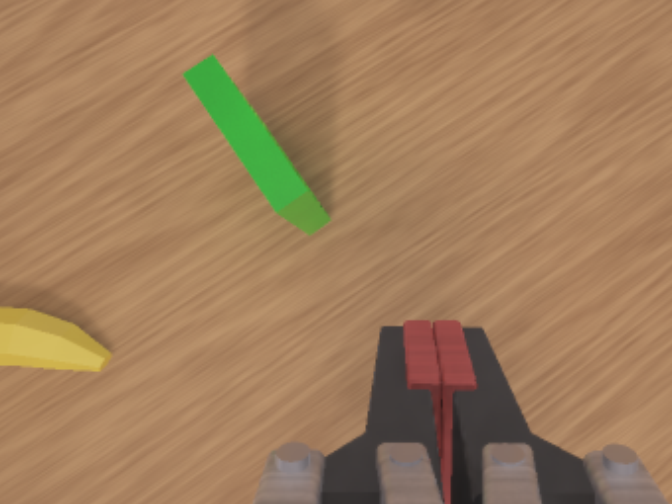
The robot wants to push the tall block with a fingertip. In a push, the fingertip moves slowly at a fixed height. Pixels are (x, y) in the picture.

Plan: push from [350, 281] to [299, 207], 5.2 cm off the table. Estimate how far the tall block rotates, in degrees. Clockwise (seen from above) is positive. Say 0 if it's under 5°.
0
